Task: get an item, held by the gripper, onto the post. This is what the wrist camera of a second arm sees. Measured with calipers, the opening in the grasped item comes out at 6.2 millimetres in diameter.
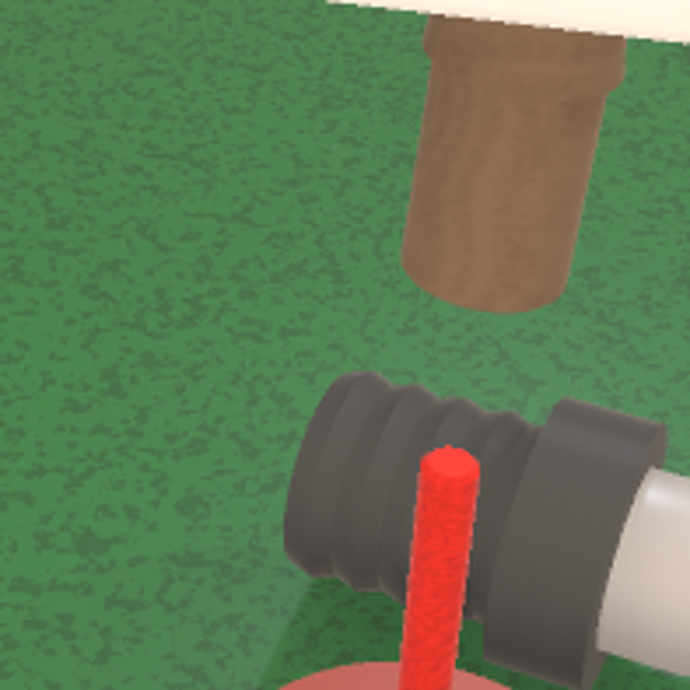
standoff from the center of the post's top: 28.9 mm
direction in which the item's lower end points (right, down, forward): [-0.15, 0.81, 0.57]

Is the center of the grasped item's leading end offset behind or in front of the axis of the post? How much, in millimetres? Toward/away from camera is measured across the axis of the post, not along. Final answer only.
in front, 11.2 mm
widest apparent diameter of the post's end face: 46 px
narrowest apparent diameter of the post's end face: 29 px
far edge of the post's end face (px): (452, 447)
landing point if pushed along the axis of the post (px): (450, 540)
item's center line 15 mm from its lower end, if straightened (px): (503, 104)
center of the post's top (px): (451, 461)

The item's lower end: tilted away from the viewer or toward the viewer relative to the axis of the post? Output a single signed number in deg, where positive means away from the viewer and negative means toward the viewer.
-5

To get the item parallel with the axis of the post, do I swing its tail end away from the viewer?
no
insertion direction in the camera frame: [-0.08, 0.76, 0.64]
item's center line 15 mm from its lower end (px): (515, 98)

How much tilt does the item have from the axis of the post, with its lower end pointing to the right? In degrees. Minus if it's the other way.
-3

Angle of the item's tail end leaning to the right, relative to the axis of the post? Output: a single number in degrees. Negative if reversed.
3
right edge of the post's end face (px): (473, 464)
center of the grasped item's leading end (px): (483, 271)
